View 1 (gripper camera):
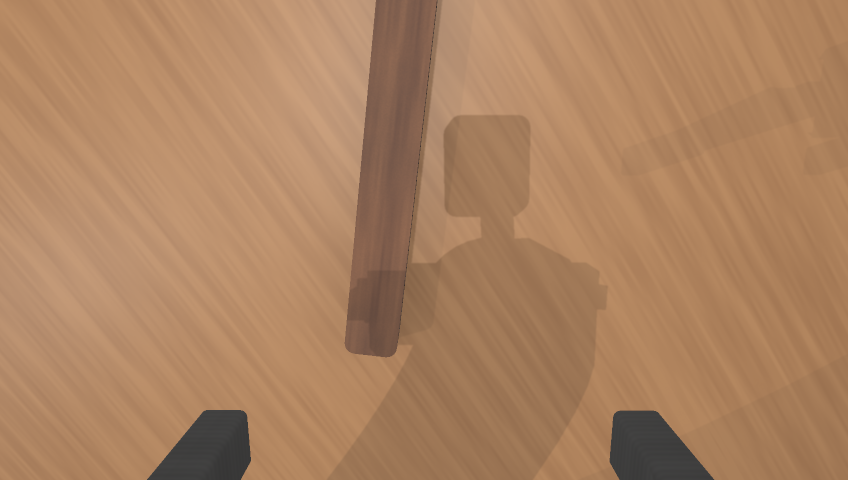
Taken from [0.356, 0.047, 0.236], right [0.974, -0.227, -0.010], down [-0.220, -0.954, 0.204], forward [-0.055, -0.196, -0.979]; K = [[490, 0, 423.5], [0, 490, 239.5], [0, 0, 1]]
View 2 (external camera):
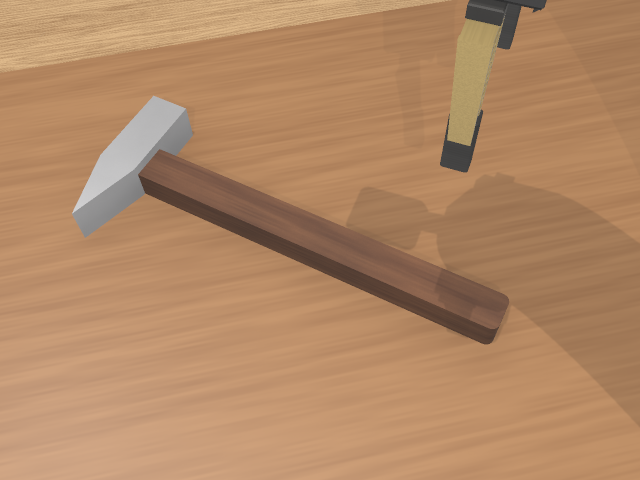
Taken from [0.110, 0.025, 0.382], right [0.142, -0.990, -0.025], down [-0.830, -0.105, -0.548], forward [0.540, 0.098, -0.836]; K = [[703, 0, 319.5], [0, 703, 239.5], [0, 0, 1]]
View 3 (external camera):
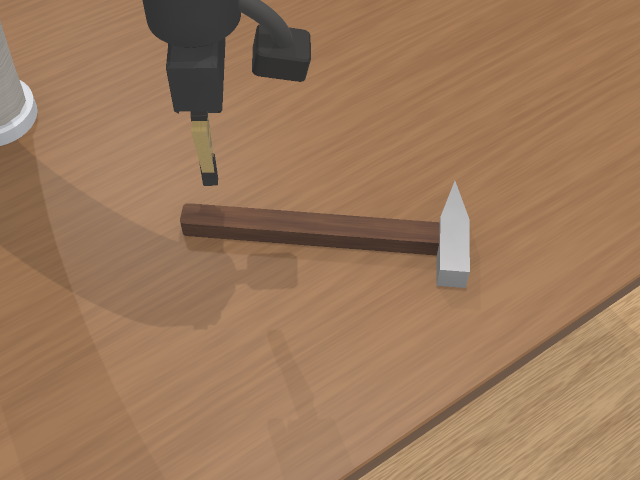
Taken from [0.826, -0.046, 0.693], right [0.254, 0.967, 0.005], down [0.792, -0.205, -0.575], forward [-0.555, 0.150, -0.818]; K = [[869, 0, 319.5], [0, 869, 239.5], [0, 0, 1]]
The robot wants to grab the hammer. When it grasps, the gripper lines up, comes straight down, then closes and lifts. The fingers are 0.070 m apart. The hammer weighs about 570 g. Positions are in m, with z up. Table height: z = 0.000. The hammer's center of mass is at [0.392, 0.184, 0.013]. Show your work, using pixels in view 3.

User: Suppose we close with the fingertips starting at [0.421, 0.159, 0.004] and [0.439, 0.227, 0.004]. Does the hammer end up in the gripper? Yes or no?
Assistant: Open fingertips: [417, 274] and [492, 275]
Their height above the table: 0.004 m
Way in: clear.
The fingers overlap it by 0.023 m from their tips.
Width at the pads: 0.027 m
Once gripped, the pads press on it head-on.
Weight: about 570 g
Center of mass: [433, 239], 0.037 m horizontally from the middle of where it's gripped
The pads can hold that.
Answer: Yes
